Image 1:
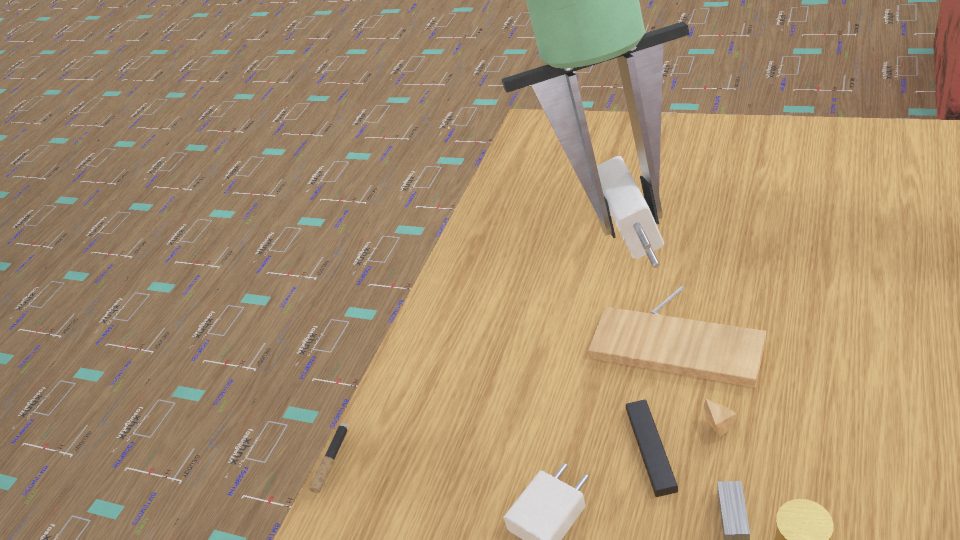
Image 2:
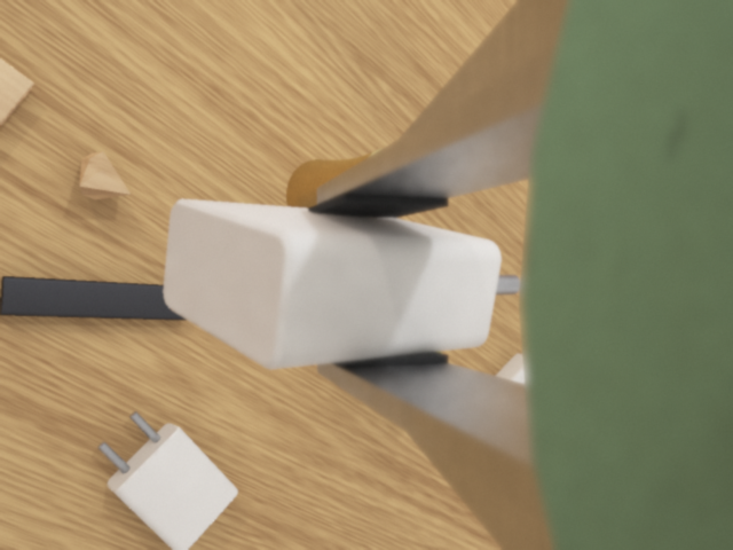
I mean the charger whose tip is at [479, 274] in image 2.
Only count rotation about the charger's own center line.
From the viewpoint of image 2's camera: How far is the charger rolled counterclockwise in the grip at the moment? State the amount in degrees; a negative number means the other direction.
-12.6

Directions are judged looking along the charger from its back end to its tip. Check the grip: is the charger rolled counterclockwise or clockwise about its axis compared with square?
Clockwise
